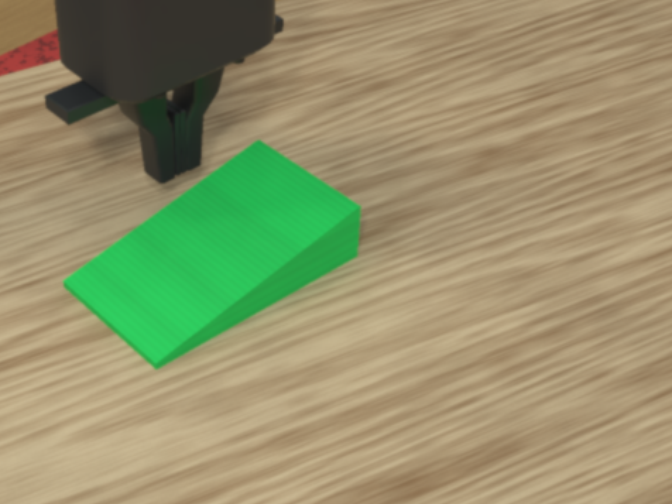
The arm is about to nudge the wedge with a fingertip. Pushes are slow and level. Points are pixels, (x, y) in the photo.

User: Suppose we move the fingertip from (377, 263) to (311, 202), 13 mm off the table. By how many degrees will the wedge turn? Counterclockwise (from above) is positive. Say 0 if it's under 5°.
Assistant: 24
